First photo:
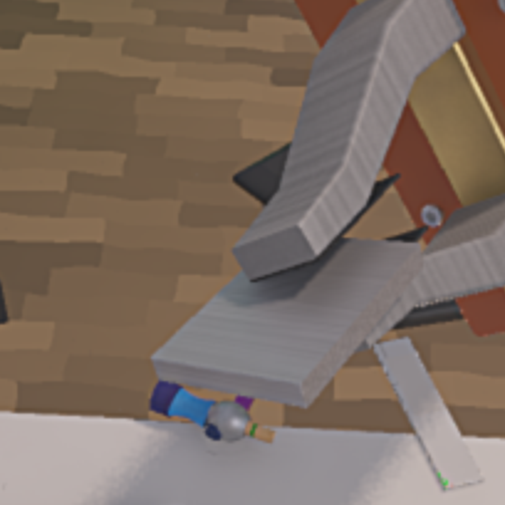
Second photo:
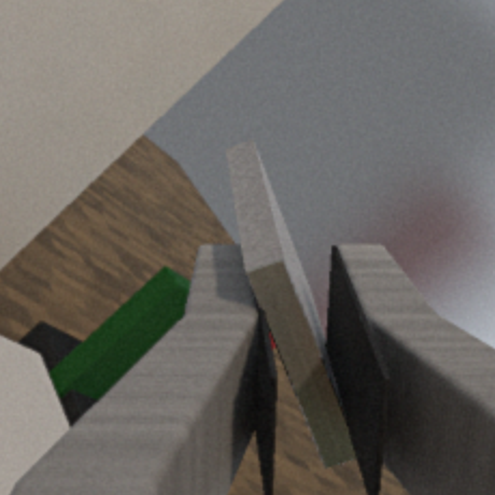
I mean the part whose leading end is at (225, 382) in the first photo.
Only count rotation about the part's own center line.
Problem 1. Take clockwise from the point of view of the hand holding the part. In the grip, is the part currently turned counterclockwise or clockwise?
counterclockwise
